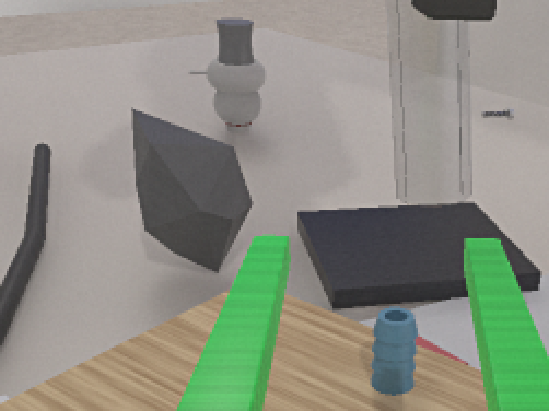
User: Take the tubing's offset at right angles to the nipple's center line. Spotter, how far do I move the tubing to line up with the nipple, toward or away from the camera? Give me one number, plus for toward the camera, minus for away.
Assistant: -8 mm

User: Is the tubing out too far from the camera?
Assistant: No

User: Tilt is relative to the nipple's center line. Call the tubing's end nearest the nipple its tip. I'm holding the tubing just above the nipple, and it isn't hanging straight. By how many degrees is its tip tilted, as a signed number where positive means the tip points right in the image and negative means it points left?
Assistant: 6°

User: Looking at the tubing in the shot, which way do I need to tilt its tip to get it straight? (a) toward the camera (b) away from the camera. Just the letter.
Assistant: b

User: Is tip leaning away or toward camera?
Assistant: toward

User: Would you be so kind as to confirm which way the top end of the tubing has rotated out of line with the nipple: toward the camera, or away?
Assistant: Away

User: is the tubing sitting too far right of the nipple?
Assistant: yes

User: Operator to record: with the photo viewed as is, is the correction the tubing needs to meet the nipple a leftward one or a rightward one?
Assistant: Leftward

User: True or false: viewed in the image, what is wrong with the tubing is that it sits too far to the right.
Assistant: True
